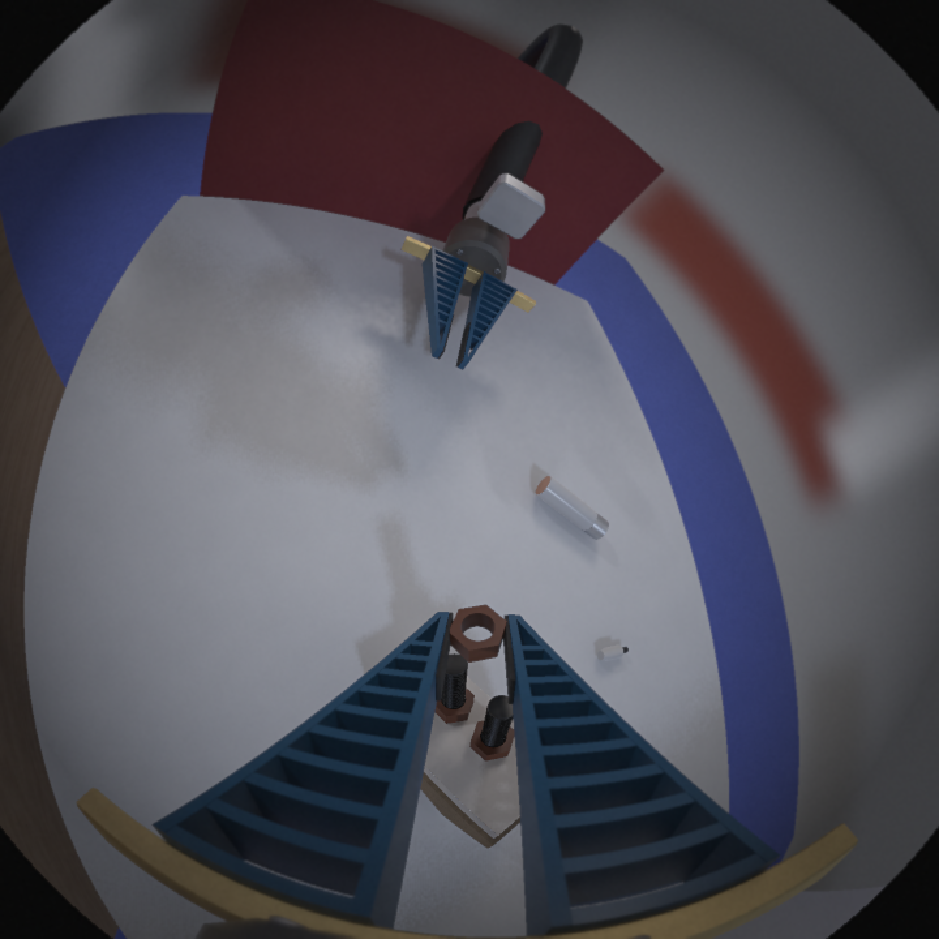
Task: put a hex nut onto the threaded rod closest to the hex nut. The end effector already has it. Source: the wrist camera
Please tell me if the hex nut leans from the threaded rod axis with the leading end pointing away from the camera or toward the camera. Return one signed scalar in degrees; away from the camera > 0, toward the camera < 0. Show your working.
If it were straight, the hex nut would be seen about 36° from end-on
It's seen about 31° from end-on
Its tail end leans 36 - 31 = 5° toward the camera, so its leading end points away from the camera
So: 5
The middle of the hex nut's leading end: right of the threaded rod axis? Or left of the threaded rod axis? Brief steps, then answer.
Leading end at (477, 640), threaded rod at (454, 663)
Gap along the axis ≈ 17.0 mm
Pushed straight on, it lands at (474, 666)
Its miss has a component of 20.1 px right
Scale that way ≈ 2.77 px/mm
Offset = 20.1 / 2.77 = 7.3 mm
So: Right
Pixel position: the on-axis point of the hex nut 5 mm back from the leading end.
(477, 632)
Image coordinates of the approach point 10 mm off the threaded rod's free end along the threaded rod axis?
(455, 649)
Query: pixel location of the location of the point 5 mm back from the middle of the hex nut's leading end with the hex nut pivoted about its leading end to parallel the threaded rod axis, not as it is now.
(478, 631)
